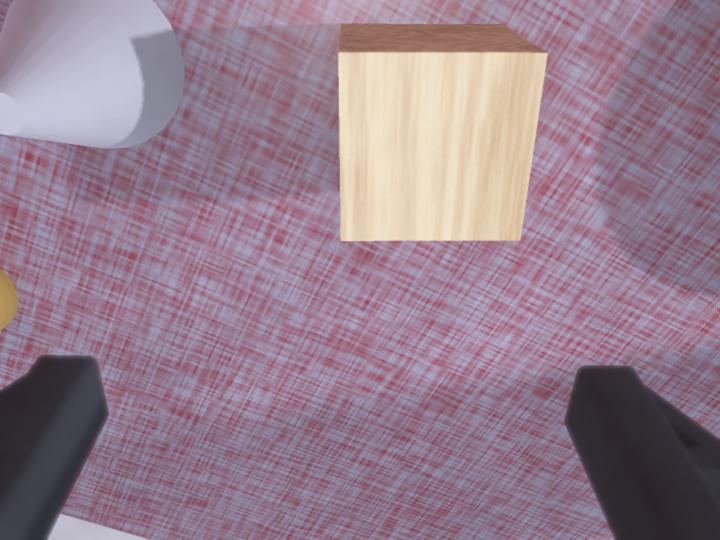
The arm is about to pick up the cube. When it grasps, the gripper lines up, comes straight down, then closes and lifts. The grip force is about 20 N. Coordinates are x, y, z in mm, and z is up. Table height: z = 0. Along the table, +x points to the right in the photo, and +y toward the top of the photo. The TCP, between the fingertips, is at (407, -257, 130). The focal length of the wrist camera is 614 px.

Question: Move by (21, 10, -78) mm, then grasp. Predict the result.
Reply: The fingers miss it, and close on air.

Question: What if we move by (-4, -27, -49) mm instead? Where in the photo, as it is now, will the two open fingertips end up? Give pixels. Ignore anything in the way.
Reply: (184, 338) and (469, 344)

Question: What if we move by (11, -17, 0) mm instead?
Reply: (198, 469) and (619, 475)
